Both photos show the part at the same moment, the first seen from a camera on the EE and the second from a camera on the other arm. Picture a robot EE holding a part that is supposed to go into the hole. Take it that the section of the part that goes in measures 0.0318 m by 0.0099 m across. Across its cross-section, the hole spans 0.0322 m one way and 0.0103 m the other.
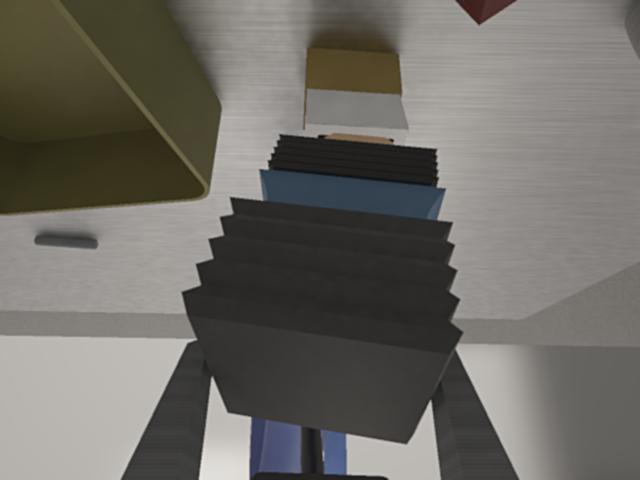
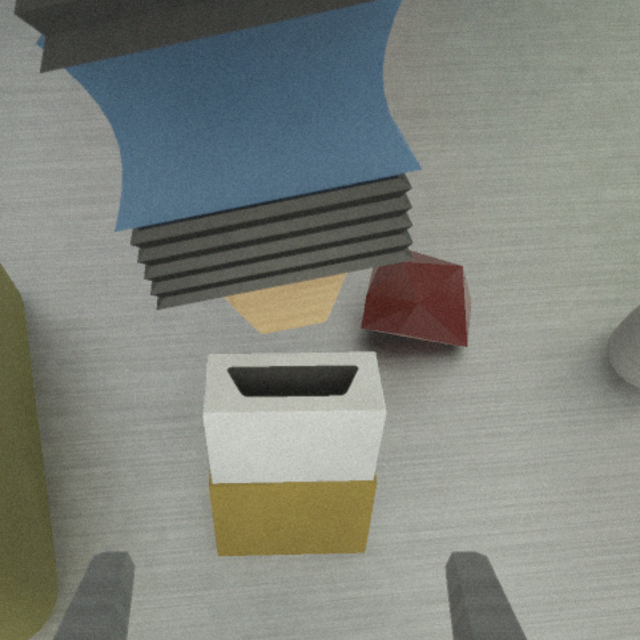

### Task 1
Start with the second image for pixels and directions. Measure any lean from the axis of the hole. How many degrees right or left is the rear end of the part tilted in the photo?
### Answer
10° left.

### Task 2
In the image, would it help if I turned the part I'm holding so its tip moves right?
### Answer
No

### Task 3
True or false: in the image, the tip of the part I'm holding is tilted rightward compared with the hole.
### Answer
True

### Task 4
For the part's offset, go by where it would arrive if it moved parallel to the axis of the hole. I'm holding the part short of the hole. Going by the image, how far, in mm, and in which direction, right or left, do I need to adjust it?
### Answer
0.6 mm, right

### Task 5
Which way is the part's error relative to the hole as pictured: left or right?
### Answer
Left

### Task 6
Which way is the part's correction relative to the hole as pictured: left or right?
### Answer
Right

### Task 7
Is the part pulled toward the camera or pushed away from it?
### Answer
pushed

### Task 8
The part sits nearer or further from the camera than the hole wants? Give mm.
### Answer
Further, 9.7 mm.

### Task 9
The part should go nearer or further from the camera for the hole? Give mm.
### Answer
Nearer, 9.7 mm.

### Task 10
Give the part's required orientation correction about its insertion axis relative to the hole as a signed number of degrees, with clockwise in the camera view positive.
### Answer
4°

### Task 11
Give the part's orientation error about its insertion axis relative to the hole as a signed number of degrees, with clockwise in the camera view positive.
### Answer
-4°

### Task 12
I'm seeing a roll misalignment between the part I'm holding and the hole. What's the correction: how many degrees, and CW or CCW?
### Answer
4° CW
